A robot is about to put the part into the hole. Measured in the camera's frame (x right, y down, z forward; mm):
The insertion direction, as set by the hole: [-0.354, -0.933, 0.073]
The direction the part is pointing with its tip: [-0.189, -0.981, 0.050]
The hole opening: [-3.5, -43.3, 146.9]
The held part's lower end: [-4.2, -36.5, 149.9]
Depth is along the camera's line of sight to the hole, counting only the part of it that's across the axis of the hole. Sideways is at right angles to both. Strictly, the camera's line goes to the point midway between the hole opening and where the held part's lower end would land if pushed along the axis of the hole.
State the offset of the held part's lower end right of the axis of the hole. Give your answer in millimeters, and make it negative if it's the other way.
-3.3

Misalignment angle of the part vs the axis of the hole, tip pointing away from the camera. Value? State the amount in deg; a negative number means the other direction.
-1

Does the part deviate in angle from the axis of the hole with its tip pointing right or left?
right

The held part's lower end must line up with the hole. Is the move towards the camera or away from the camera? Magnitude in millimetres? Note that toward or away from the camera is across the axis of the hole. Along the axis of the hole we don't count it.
3.2 mm towards
